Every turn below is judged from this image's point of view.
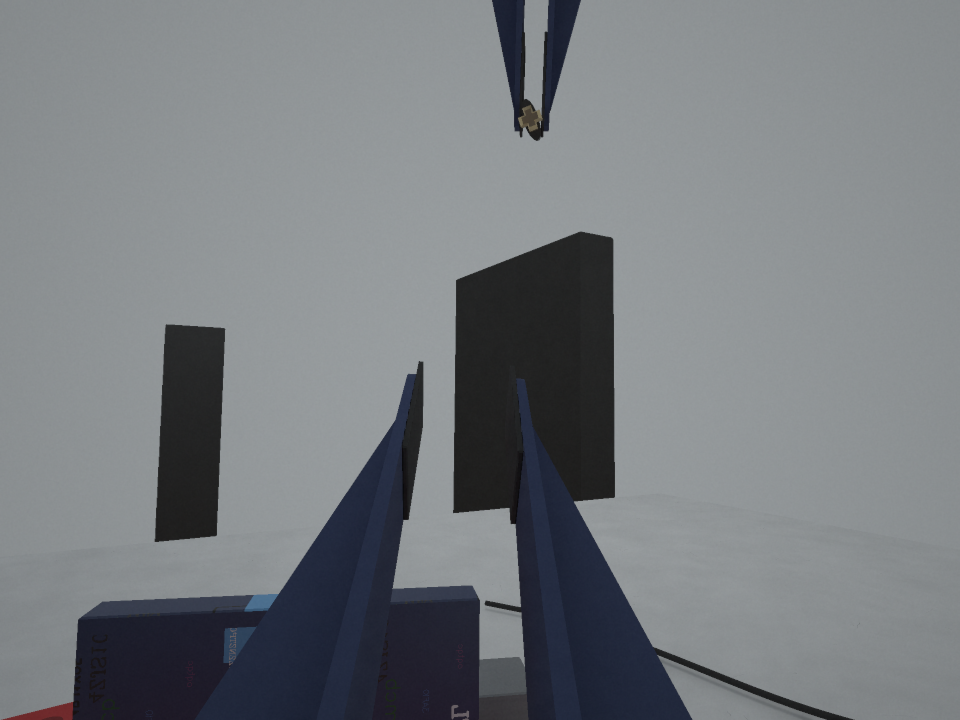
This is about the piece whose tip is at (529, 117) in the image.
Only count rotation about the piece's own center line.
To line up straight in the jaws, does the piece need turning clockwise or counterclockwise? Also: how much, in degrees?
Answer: 21° clockwise
